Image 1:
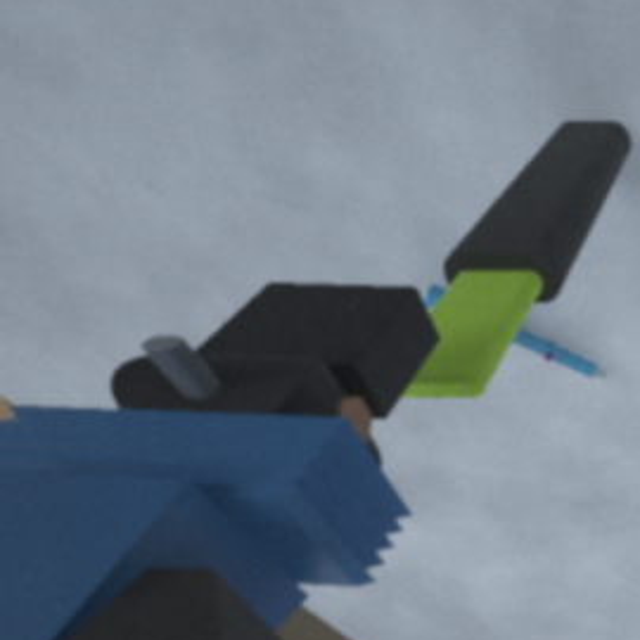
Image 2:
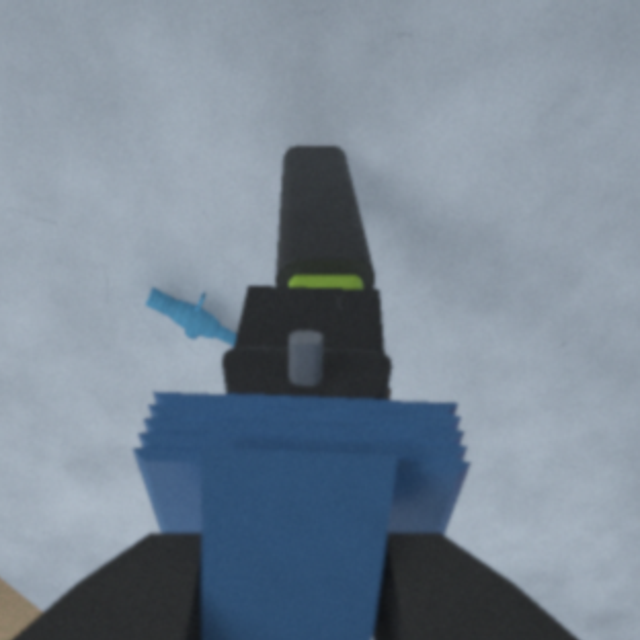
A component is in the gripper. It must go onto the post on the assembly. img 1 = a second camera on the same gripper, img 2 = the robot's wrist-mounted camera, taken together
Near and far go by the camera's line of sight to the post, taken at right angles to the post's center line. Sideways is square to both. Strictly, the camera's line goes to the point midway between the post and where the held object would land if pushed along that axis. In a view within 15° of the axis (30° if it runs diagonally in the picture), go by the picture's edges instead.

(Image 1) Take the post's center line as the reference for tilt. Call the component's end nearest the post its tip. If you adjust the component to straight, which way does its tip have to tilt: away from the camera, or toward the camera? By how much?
Away from the camera, 6 degrees
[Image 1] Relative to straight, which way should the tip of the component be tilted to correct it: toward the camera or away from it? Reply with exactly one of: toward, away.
away
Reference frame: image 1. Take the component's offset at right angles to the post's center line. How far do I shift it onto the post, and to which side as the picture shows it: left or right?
14 mm to the right
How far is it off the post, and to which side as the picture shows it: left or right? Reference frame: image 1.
14 mm to the left
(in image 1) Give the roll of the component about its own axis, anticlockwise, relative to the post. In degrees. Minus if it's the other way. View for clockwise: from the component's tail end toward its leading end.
0
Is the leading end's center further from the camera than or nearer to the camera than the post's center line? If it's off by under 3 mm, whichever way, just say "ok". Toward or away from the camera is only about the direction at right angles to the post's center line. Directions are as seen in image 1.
nearer
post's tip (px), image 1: [428, 390]
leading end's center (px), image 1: [357, 311]
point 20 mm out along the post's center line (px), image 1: [374, 469]
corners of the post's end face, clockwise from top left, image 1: [379, 384], [471, 384], [476, 395], [385, 395]
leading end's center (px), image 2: [312, 310]
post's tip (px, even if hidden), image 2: [334, 378]
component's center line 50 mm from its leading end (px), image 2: [294, 561]
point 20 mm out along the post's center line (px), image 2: [340, 447]
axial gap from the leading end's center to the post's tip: 0.001 m
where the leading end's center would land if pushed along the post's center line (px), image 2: [312, 307]
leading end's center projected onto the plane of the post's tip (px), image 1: [361, 307]
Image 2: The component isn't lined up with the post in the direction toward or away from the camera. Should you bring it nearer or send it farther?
Farther
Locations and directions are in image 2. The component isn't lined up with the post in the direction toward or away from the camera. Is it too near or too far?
Too near
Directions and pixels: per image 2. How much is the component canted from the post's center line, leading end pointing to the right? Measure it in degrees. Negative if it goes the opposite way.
4
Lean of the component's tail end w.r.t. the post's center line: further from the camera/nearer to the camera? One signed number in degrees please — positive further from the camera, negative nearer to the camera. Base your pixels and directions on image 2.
4
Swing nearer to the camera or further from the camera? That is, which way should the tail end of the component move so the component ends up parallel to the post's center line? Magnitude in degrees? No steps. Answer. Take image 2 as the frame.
nearer, 4°
